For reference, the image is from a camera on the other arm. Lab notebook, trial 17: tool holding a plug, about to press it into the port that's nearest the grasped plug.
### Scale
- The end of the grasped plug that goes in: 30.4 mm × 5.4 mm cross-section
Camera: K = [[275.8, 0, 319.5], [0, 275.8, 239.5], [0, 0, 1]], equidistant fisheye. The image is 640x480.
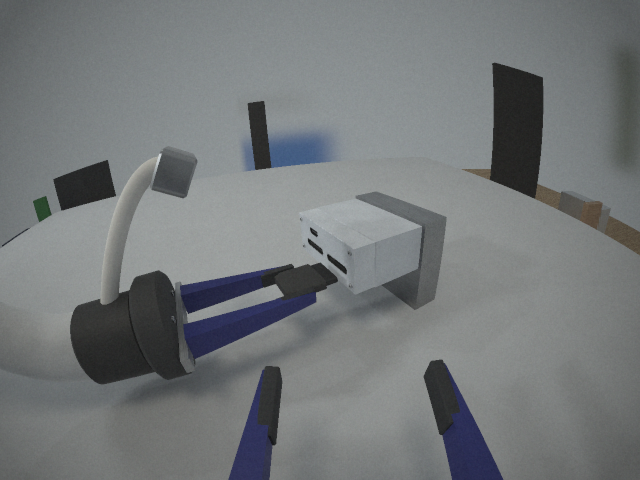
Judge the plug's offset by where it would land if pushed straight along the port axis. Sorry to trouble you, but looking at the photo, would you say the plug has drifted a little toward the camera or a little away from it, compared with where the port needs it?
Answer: away
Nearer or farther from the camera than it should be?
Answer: farther
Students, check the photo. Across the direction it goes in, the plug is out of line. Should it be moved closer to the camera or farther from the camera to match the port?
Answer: Closer
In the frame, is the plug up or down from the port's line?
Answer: It's down from the line in the frame.
